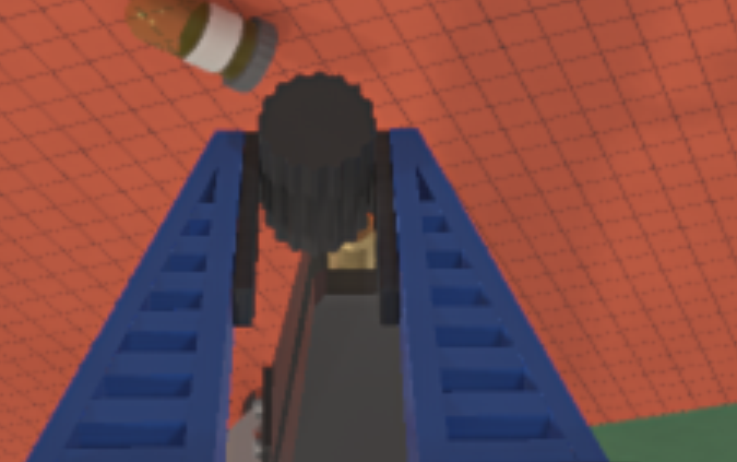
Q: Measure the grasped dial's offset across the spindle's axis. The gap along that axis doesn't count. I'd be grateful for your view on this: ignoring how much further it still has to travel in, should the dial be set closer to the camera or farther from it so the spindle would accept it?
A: farther
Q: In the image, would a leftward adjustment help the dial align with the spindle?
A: No
